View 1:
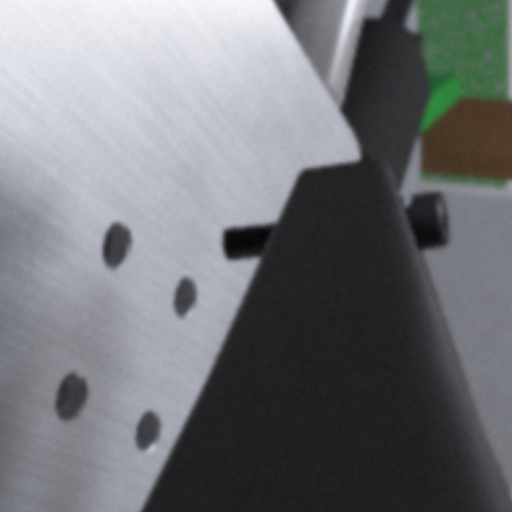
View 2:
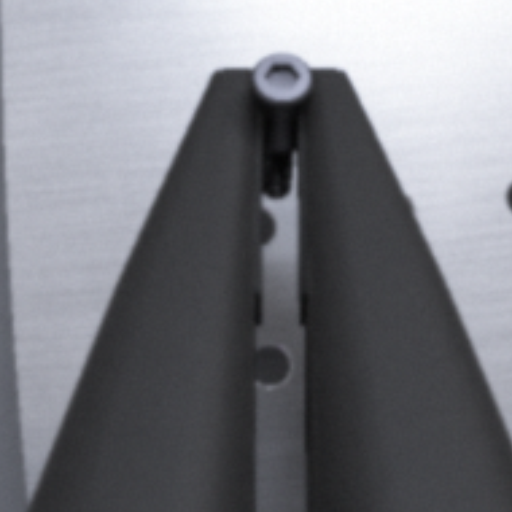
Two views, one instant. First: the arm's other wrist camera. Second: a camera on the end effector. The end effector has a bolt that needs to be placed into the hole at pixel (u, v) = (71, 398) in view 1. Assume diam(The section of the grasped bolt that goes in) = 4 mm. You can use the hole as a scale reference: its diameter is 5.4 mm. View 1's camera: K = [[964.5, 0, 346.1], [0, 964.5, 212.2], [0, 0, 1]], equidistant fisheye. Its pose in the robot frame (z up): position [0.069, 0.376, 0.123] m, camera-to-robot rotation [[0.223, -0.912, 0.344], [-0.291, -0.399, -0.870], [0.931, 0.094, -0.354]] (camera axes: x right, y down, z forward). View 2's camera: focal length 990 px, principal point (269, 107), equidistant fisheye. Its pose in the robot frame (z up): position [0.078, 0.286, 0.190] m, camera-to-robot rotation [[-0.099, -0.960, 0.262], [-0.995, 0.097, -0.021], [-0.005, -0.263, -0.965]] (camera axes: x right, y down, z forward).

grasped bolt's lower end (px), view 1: (227, 244)
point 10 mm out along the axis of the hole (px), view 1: (146, 415)
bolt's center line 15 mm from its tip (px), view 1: (355, 229)
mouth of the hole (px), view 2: (269, 365)
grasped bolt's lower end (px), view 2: (276, 186)
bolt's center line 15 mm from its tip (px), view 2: (279, 125)
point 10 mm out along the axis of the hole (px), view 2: (269, 365)
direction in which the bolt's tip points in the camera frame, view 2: [-0.02, 0.50, 0.87]
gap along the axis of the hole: 12 mm
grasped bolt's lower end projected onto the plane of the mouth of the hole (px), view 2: (276, 203)
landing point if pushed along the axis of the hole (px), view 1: (136, 233)
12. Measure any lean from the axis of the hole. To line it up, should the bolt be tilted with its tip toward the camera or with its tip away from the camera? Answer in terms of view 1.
Tilt it 6.1° with its tip away from the camera.
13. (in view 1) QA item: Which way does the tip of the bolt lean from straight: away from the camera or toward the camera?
The tip leans 6.1° toward the camera.
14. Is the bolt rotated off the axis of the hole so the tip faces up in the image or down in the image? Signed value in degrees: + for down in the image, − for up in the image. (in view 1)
13.5
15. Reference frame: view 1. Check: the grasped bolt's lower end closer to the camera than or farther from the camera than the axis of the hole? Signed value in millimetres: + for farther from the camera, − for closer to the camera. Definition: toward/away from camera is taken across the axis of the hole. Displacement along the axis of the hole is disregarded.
8
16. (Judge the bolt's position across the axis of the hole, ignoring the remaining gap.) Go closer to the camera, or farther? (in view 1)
Closer.
